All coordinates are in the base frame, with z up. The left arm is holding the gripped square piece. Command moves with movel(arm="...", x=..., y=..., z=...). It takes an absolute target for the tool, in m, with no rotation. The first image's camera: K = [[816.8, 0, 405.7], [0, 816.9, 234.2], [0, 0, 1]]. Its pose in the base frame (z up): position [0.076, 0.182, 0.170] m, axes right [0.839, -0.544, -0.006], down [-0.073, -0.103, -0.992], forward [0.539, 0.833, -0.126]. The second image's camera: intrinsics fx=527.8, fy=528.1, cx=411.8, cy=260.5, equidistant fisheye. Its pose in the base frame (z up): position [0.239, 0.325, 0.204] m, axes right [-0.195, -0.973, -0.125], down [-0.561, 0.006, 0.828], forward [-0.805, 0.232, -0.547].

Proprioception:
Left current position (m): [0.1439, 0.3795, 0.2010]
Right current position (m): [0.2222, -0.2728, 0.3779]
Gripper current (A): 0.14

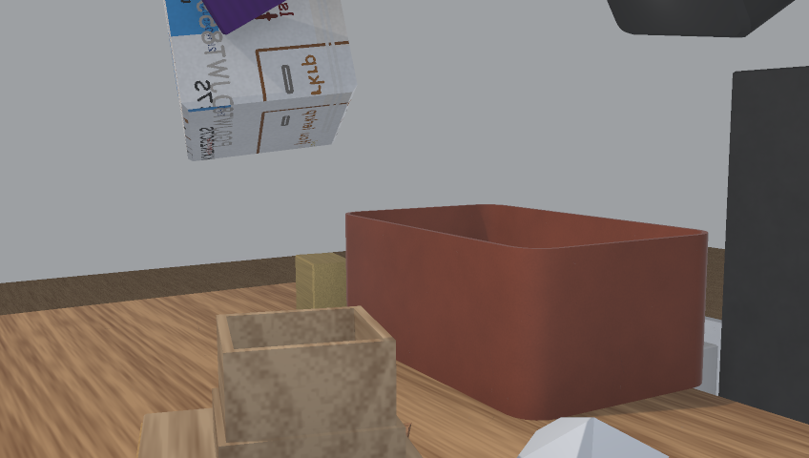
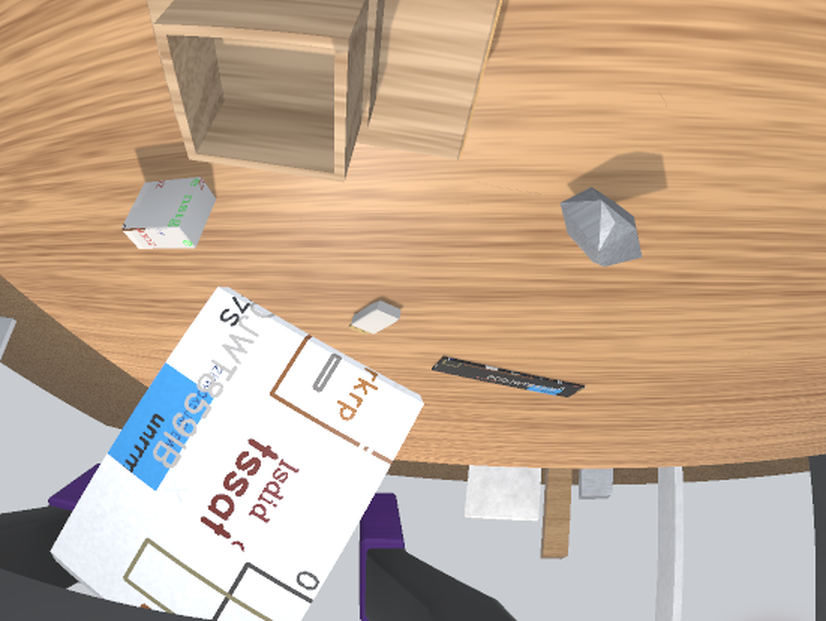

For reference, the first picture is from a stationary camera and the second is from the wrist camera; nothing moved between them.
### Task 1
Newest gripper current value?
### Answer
0.14 A
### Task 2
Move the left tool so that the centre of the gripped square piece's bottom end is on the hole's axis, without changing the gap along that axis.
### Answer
movel(arm="left", x=0.1629, y=0.4046, z=0.2010)
